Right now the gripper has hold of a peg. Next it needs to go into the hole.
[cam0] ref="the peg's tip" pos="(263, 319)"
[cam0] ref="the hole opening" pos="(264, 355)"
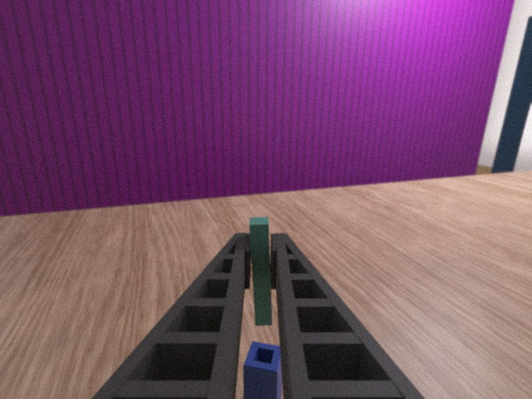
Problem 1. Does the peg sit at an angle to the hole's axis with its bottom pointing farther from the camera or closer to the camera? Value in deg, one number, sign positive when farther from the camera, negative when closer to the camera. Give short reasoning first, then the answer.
If it were straight, the peg would be seen about 51° from end-on
It's seen about 50° from end-on
Its top leans 51 - 50 = 1° closer to the camera, so its bottom points farther from the camera
So: 1
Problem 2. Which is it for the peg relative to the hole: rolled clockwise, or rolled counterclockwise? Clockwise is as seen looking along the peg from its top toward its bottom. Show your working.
Across its bottom, its midline runs from (255, 320) to (272, 319)
Matched to the hole, that would run from (255, 318) to (271, 320)
So it's rolled about 13° counterclockwise
So: counterclockwise
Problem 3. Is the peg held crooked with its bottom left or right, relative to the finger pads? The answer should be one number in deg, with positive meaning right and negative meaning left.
3
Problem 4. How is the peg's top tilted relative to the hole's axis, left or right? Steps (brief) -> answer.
Bottom at (263, 319)
30 mm back along its center line: (260, 258)
If it were straight, that would be at (264, 257)
The difference has a component of 3.7 px left
At about 2.49 px/mm, that's 3.7 / 2.49 = 1.5 mm
Its top leans asin(1.5 / 30) = 3° that way, so its bottom points right
So: left
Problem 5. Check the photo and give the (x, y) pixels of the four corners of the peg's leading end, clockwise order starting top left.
(255, 314), (271, 313), (272, 325), (255, 326)
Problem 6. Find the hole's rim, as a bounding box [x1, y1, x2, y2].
[253, 347, 274, 363]
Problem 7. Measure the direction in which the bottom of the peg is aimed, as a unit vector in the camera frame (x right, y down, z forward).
[0.04, 0.94, 0.33]
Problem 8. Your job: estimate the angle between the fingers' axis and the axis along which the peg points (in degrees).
89
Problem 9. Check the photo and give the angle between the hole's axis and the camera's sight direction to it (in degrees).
45
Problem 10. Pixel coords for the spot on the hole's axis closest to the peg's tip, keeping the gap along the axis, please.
(264, 319)
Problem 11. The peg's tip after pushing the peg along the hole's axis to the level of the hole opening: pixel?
(263, 356)
